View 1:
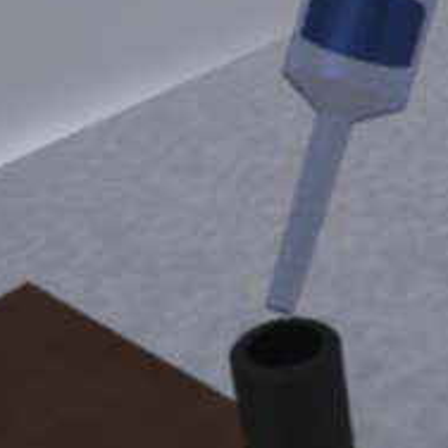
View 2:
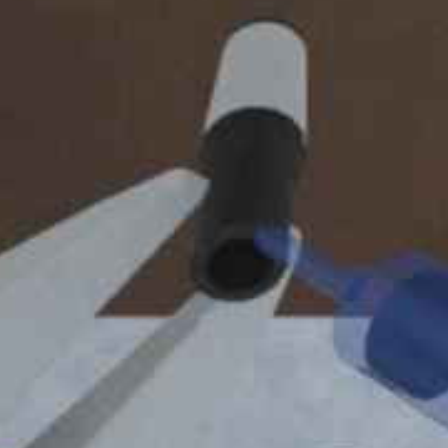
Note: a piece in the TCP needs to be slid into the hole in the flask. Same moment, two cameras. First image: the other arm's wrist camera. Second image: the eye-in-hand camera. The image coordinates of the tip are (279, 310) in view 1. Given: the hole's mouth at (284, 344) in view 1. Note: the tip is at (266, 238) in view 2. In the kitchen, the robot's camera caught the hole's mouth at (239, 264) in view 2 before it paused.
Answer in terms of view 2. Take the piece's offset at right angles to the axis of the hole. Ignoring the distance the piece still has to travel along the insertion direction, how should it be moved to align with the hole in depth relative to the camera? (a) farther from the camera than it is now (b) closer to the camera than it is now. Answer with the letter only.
a
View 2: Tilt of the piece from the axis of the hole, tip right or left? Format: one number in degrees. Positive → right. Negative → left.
-33
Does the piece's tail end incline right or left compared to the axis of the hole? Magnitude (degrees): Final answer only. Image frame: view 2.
33° right
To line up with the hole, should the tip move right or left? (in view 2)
Left
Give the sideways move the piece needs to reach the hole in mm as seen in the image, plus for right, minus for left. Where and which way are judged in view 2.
-2.7 mm
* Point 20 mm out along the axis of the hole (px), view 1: (256, 155)
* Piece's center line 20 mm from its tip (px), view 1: (333, 126)
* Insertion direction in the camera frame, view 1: [0.12, 0.95, 0.30]
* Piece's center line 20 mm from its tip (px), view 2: (365, 295)
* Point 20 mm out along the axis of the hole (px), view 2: (228, 355)
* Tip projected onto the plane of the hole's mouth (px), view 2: (267, 234)
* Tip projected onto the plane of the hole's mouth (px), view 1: (280, 319)
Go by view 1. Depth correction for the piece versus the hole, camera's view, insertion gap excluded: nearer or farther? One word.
nearer
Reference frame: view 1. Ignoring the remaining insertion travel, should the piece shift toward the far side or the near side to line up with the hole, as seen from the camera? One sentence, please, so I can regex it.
It should shift toward the near side.
